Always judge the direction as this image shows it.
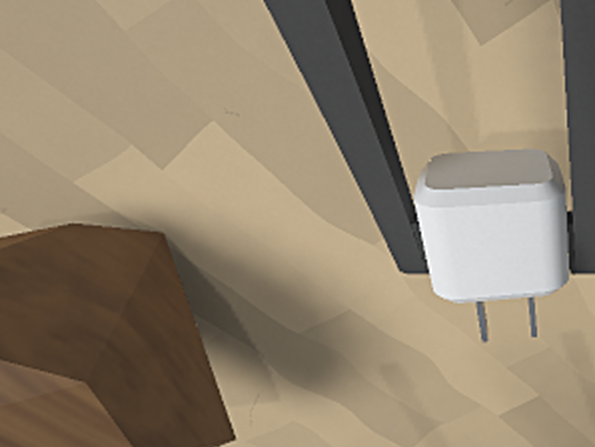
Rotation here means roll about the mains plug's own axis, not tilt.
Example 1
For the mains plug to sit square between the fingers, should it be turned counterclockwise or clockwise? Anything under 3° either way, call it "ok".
Clockwise
